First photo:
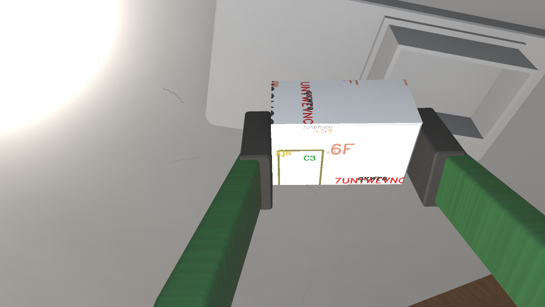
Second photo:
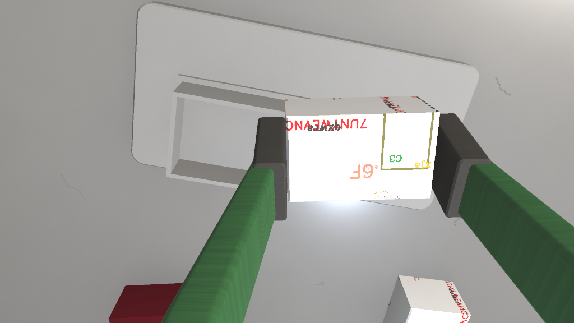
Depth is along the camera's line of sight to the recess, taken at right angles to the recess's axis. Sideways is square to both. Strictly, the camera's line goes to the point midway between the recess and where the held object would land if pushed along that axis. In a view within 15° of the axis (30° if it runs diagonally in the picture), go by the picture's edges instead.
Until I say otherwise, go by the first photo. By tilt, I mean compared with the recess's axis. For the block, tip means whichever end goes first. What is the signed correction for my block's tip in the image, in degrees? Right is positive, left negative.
-2°

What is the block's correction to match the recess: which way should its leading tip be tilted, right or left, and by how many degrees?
Left, 2 degrees

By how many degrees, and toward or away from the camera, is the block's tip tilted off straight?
2 degrees, toward the camera.

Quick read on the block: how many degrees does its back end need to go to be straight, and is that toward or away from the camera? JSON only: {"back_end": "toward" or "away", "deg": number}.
{"back_end": "toward", "deg": 2}

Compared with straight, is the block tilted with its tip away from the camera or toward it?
It's tilted with its tip toward the camera.

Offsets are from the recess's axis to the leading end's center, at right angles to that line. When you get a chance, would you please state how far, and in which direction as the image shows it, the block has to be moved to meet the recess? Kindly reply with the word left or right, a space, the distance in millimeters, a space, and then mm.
right 36.3 mm

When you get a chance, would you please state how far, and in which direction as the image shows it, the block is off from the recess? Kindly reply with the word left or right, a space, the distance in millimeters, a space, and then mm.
left 36.3 mm

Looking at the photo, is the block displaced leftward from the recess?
Yes

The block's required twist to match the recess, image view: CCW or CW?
CW

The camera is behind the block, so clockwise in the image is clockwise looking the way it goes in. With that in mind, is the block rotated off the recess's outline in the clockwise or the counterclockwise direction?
It's rotated off in the counterclockwise direction.
